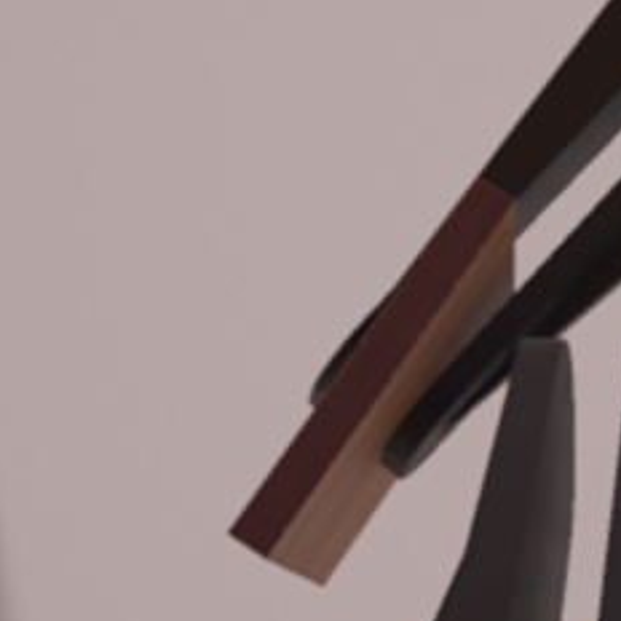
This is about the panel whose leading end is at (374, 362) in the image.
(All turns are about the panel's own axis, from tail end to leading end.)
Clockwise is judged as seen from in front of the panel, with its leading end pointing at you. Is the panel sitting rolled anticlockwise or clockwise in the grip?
Anticlockwise
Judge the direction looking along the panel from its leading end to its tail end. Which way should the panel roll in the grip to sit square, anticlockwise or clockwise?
Clockwise
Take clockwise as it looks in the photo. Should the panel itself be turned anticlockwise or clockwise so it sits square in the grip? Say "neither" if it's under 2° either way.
Clockwise
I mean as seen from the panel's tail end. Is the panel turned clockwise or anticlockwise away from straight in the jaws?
Clockwise
